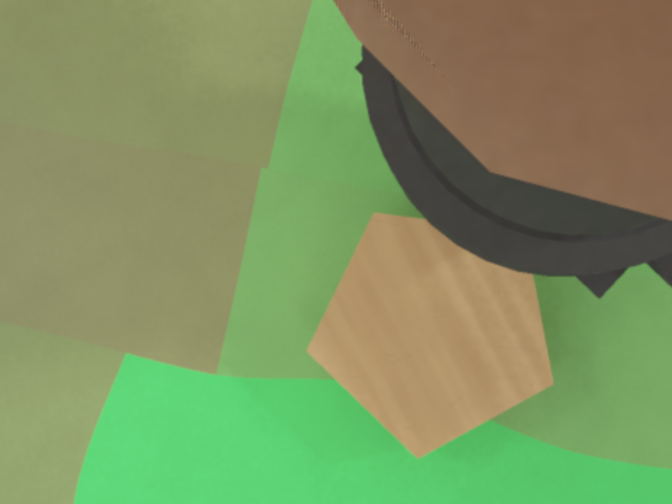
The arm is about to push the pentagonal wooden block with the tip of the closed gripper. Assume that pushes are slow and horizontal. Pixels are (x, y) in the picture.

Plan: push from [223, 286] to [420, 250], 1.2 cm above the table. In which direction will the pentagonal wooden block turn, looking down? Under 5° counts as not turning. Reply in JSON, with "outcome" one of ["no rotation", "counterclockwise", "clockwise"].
{"outcome": "clockwise"}
